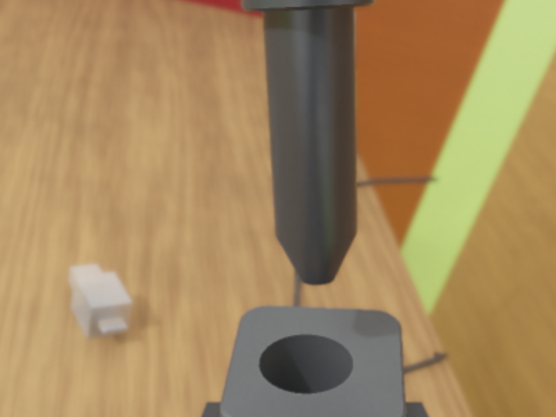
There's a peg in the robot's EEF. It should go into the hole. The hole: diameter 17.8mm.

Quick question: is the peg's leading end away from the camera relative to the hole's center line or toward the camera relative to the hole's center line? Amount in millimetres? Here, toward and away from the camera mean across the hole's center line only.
away, 4.5 mm
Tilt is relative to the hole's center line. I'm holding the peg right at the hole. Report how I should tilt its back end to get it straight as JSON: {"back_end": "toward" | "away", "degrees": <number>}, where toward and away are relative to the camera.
{"back_end": "toward", "degrees": 13}
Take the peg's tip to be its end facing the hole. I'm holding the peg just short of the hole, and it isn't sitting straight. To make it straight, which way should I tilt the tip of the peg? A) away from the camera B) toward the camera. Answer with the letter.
A
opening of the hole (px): x=306, y=362
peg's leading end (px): x=317, y=279
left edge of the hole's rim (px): x=258, y=362
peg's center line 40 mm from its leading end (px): x=309, y=44
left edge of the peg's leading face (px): x=300, y=280
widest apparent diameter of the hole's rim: 94 px
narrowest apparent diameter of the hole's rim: 59 px
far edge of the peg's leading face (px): x=317, y=274
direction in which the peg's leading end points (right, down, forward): [0.04, 0.92, 0.39]
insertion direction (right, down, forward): [0.01, 0.80, 0.59]
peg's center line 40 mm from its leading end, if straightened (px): x=320, y=55
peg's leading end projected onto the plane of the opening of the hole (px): x=316, y=347
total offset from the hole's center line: 5.0 mm
